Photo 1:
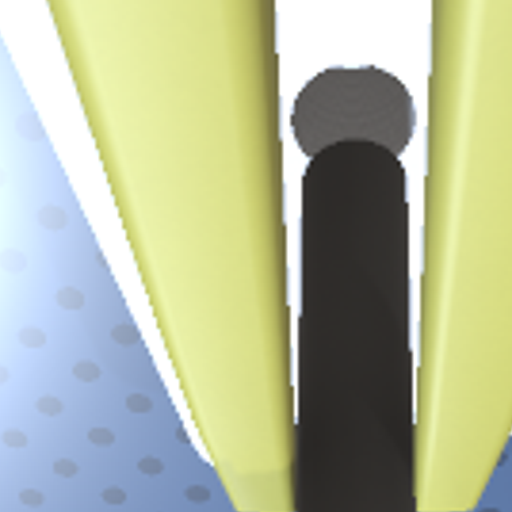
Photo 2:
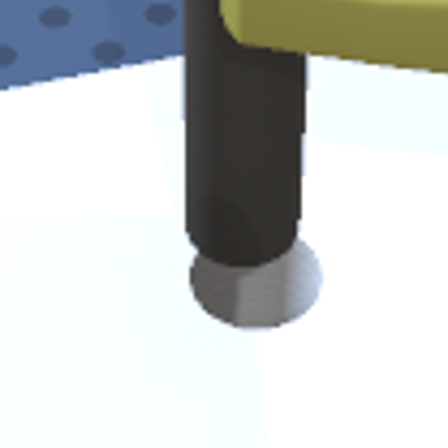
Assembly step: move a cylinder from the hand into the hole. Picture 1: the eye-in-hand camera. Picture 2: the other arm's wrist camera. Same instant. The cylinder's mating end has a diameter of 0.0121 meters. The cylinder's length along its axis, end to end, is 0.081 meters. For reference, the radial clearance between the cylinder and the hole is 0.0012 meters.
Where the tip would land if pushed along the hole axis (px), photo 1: (354, 132)
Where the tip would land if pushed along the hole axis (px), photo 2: (241, 277)
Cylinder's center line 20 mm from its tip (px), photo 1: (354, 312)
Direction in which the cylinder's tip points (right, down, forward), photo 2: [-0.05, 0.71, 0.70]
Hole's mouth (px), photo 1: (353, 120)
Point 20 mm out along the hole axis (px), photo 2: (259, 151)

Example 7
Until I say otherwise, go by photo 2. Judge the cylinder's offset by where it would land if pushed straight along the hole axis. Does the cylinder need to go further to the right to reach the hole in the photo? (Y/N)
Y

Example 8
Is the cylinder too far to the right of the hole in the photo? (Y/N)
N
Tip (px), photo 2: (242, 223)
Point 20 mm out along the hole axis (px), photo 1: (353, 241)
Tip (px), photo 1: (354, 185)

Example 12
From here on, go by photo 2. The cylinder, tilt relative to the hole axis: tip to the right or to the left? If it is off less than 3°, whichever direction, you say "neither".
neither
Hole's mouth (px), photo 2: (256, 276)
